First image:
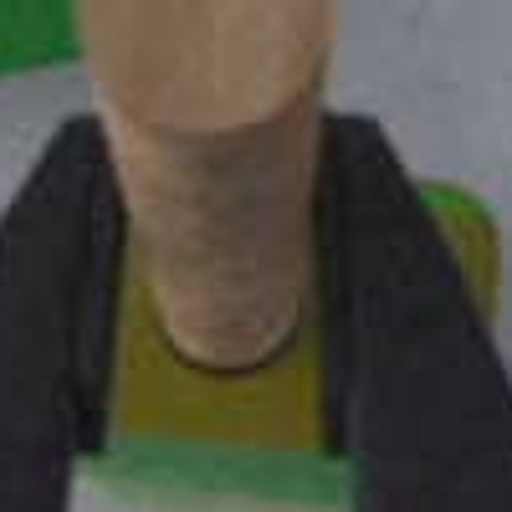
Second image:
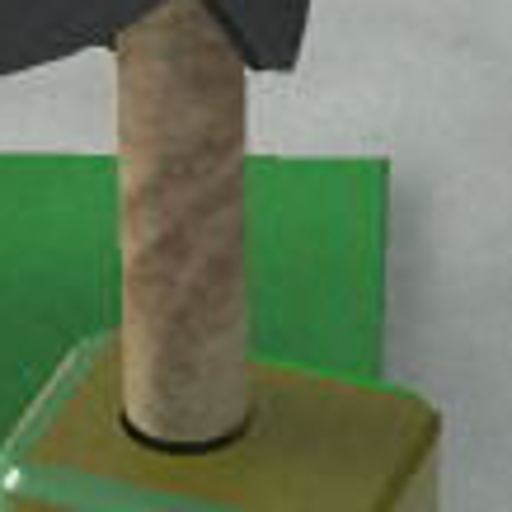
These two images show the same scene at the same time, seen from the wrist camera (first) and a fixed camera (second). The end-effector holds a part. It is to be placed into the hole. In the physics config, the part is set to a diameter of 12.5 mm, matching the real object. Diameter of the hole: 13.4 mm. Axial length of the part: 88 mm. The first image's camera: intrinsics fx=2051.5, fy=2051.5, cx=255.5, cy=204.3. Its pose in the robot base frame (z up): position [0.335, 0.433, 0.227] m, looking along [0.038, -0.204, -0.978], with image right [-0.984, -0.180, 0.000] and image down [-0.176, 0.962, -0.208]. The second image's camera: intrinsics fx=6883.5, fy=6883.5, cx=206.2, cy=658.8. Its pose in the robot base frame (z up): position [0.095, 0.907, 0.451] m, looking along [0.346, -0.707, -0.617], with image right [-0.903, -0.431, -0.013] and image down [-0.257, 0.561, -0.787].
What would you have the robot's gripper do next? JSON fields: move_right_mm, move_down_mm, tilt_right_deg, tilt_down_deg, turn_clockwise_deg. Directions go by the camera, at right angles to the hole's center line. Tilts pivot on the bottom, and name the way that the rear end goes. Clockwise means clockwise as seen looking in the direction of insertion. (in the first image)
{"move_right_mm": 0.0, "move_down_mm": 0.4, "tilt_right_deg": 0, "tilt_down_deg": 0, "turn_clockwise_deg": 0}
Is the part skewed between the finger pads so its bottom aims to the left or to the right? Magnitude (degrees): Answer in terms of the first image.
0°
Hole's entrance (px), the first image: [228, 304]
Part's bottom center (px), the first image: [228, 298]
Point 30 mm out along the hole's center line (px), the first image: [223, 241]
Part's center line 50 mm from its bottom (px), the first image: [218, 177]
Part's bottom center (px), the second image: [187, 405]
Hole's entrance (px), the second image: [186, 416]
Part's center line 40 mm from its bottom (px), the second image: [180, 72]
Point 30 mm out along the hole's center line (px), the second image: [182, 169]
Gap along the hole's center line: 1.2 mm
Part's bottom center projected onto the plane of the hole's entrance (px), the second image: [187, 414]
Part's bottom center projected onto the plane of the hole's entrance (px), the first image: [228, 300]
